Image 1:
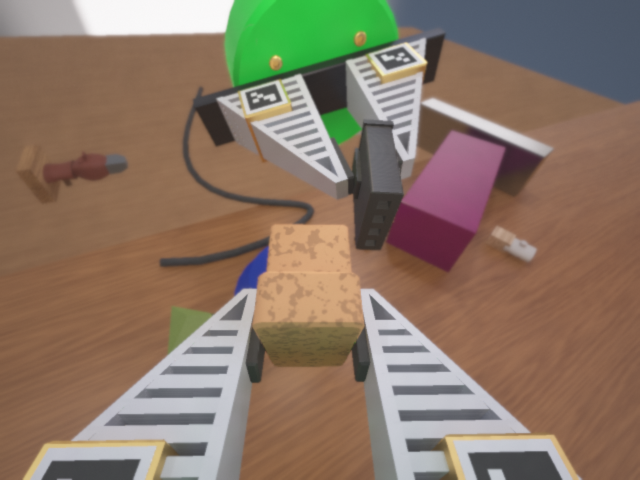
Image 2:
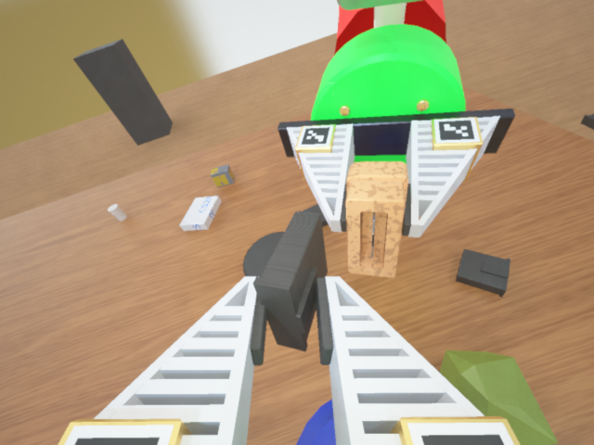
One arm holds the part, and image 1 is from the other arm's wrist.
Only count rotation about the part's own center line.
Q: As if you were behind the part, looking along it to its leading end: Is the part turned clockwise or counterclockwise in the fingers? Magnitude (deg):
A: counterclockwise, 10 degrees

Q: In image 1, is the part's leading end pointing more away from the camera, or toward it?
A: toward
